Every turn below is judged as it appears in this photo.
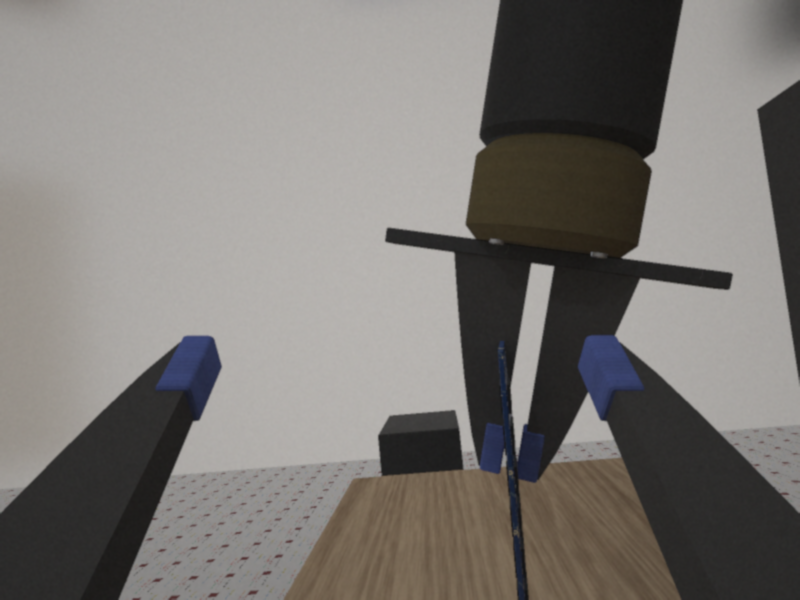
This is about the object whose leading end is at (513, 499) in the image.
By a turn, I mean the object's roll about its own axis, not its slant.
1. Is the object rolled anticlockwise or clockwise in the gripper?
Anticlockwise
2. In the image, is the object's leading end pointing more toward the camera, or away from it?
Toward
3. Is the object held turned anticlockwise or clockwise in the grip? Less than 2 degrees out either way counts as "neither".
Anticlockwise
